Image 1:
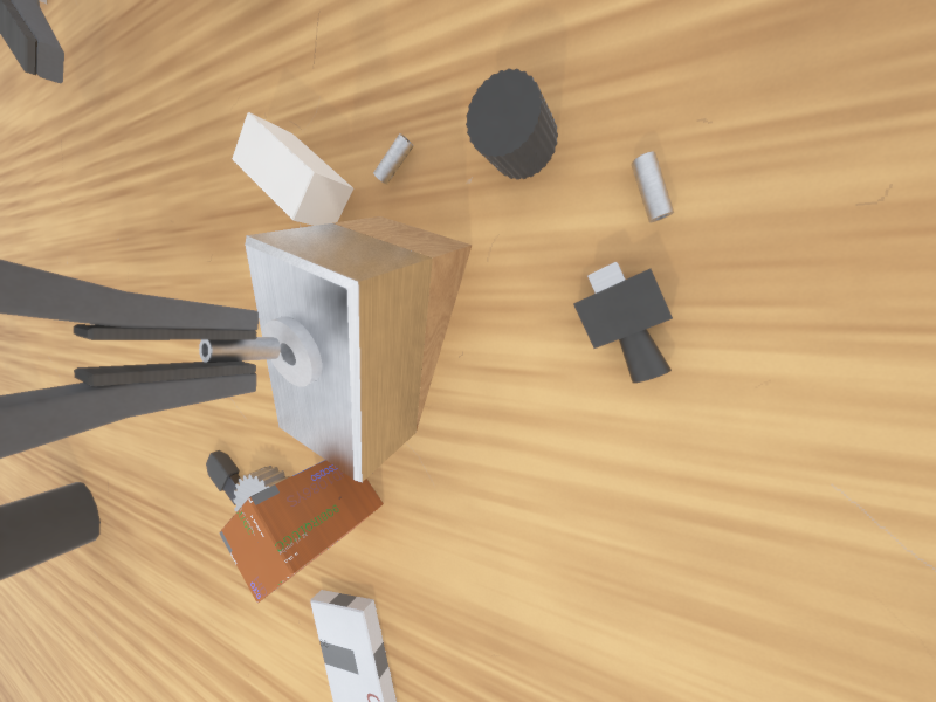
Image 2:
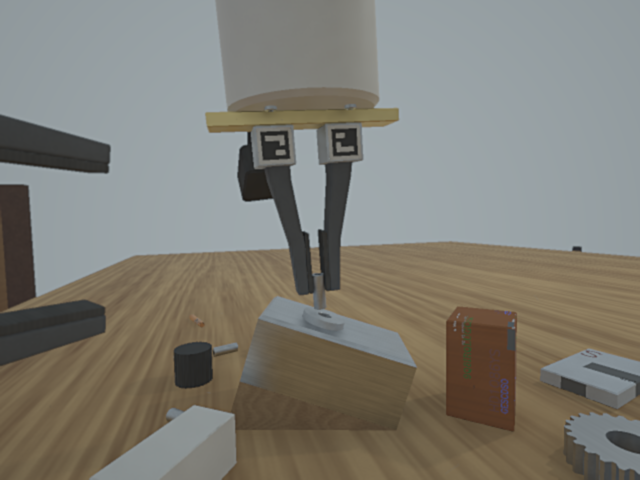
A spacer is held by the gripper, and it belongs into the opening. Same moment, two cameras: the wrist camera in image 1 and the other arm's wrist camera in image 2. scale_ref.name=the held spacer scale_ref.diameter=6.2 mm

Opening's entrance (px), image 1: [287, 354]
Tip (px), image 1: [273, 348]
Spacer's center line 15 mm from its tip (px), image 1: [213, 349]
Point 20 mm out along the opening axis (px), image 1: [213, 387]
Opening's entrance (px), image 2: [324, 315]
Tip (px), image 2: [320, 307]
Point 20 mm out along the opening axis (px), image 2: [336, 276]
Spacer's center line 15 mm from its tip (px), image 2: [317, 277]
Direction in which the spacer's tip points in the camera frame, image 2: [0.07, 0.99, 0.15]
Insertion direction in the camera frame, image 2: [-0.29, 0.96, 0.07]
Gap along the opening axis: 3.0 mm
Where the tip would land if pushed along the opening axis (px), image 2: [318, 313]
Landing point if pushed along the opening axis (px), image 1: [283, 344]
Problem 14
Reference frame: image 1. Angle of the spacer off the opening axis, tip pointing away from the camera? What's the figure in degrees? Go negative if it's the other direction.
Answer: 8
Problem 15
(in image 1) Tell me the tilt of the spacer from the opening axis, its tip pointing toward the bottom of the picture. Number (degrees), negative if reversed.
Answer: 20
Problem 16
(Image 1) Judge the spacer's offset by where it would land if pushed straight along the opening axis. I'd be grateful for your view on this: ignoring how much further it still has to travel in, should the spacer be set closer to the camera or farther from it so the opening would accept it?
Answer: farther
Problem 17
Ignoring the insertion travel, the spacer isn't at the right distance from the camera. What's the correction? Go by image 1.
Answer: Move it farther from the camera.
